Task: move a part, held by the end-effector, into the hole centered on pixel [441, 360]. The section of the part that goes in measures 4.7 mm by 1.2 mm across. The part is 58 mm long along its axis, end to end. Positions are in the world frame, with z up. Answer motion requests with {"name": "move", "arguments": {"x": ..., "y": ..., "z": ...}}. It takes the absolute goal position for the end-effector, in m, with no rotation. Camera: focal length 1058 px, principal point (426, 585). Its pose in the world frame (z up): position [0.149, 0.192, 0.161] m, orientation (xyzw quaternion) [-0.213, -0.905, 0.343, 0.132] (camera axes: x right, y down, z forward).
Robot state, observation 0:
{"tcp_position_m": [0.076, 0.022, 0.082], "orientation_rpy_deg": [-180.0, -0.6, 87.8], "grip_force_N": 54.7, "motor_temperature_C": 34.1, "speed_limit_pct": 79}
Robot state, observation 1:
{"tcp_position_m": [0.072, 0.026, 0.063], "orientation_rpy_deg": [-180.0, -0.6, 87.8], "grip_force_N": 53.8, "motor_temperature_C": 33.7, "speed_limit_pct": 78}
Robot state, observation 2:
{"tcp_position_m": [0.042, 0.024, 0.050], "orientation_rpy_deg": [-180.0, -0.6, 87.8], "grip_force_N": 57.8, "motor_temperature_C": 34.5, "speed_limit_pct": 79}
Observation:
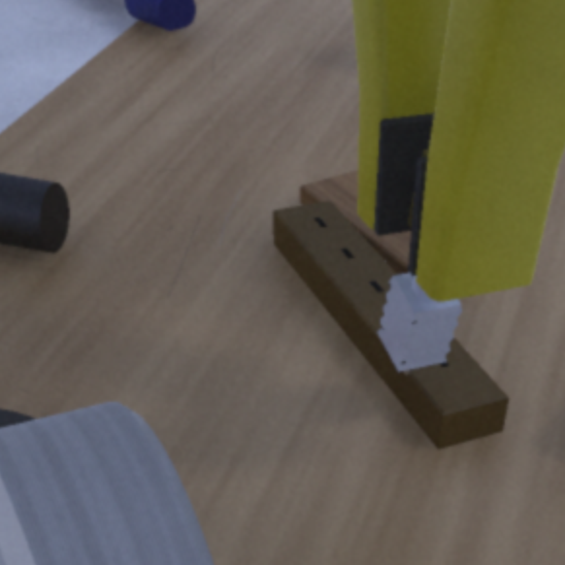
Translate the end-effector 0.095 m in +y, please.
{"name": "move", "arguments": {"x": 0.042, "y": 0.119, "z": 0.050}}
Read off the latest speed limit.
79%
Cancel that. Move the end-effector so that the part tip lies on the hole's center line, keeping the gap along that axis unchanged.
{"name": "move", "arguments": {"x": 0.031, "y": 0.023, "z": 0.050}}
